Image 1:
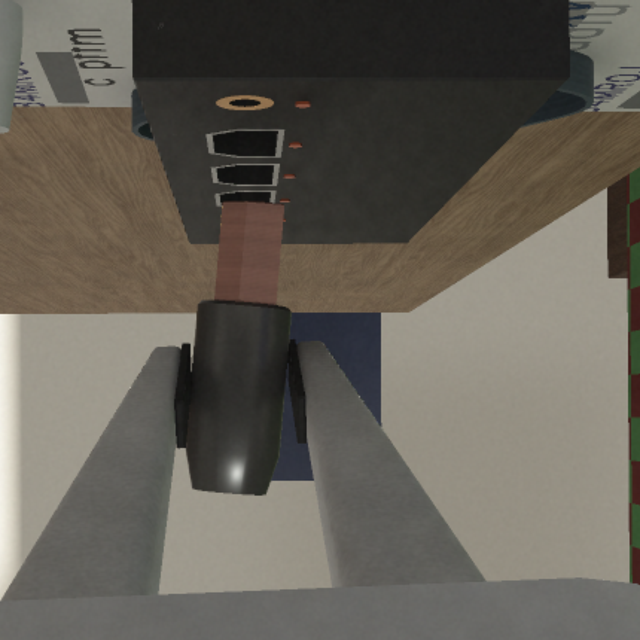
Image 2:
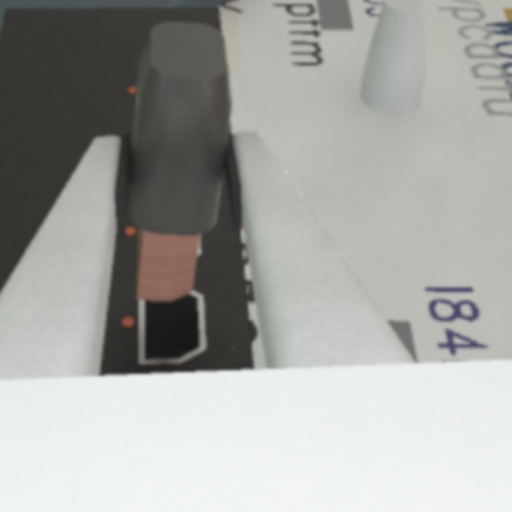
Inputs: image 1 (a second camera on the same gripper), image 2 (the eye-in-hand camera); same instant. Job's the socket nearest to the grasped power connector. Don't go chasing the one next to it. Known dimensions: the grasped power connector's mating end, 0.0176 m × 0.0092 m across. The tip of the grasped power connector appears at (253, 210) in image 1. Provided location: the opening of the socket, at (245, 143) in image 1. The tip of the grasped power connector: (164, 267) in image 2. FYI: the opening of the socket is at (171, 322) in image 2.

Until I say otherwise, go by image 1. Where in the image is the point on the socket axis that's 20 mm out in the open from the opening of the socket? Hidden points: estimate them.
(245, 275)
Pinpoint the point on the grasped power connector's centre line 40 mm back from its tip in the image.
(231, 468)
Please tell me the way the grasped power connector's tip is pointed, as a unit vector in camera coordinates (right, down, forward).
[0.09, -1.00, 0.00]
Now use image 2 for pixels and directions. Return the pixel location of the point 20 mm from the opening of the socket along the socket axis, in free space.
(171, 233)
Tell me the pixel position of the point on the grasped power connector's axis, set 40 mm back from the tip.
(186, 67)
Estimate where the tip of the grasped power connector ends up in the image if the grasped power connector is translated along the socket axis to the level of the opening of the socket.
(164, 307)
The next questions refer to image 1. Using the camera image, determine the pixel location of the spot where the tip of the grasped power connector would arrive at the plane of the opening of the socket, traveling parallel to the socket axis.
(252, 149)
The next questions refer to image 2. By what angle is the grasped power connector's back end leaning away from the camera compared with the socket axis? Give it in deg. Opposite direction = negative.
0
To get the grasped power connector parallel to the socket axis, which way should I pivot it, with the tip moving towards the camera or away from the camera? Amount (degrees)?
0 degrees
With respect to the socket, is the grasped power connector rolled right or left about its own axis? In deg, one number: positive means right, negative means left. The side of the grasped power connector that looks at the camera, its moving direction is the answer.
0
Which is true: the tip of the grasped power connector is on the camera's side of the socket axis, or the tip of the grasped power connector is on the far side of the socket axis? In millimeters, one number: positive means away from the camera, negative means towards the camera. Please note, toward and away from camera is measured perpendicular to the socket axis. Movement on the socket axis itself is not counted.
4
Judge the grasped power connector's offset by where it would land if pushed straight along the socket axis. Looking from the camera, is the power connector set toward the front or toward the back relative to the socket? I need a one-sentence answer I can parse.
It is set toward the back.
